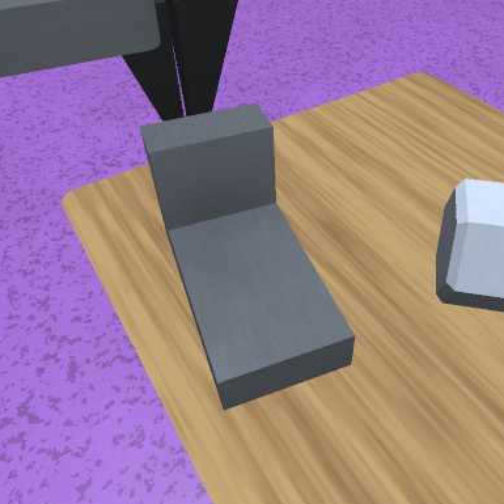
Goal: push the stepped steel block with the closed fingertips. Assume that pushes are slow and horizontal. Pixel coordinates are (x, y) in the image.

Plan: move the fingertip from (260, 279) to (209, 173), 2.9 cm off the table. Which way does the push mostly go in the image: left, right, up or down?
up

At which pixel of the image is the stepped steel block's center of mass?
(234, 241)

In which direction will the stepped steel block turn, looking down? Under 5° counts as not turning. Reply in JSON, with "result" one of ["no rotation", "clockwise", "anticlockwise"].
{"result": "no rotation"}
